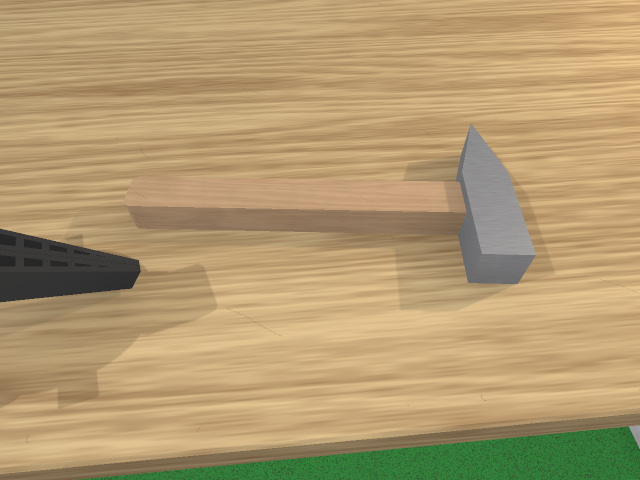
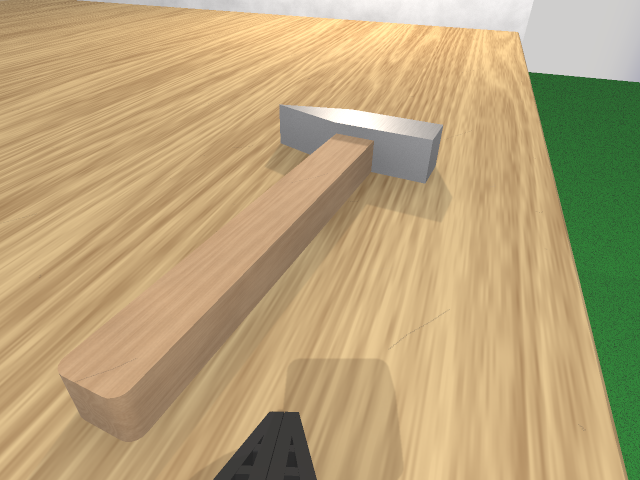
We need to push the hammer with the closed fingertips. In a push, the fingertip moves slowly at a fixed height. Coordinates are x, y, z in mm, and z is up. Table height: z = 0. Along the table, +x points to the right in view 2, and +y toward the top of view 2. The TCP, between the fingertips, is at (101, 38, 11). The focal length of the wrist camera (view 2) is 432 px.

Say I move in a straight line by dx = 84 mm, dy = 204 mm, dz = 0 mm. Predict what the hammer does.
It slides, and turns counterclockwise by about 20° (seen from above).
